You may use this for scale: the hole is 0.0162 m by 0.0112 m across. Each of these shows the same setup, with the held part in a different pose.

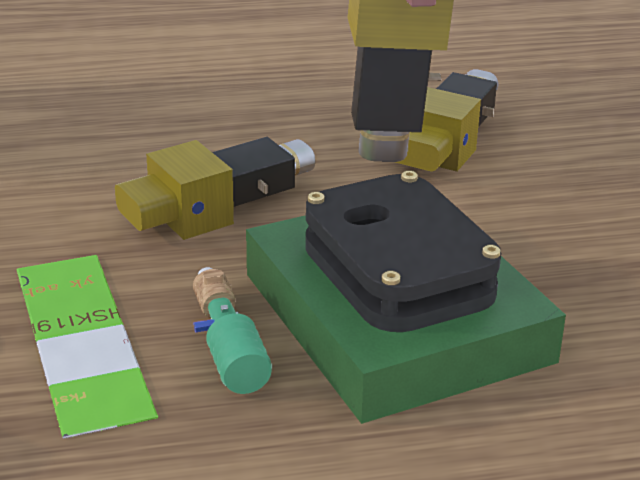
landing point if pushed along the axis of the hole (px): (379, 211)

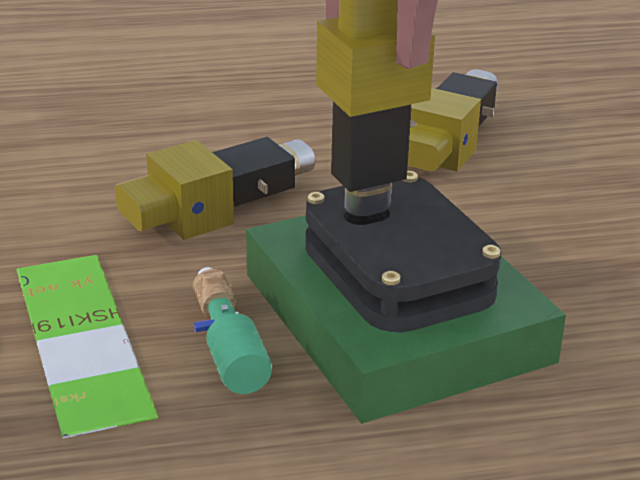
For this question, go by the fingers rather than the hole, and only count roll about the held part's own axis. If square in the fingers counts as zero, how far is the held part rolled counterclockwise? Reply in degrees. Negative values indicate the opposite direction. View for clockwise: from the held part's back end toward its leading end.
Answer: -14
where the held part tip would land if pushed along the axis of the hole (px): (367, 214)

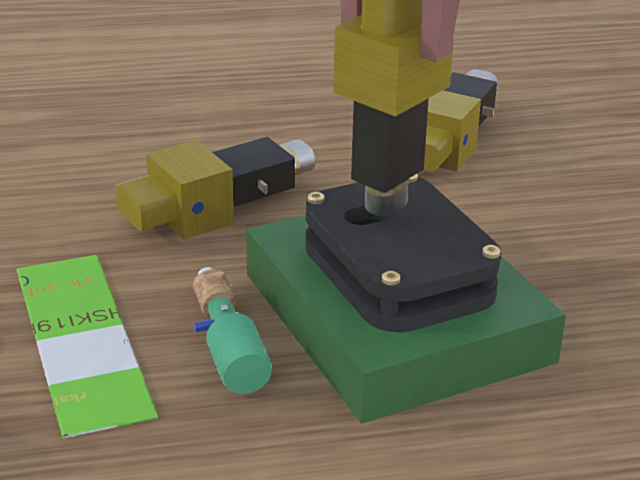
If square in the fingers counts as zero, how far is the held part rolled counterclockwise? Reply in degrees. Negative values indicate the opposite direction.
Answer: 0
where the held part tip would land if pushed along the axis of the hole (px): (385, 221)

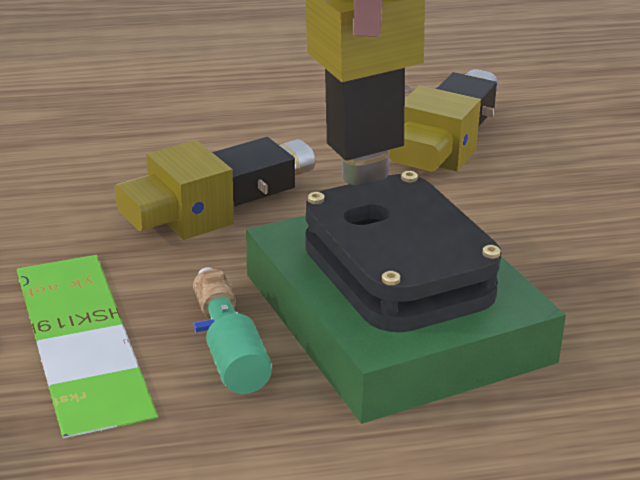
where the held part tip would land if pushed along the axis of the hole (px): (363, 216)
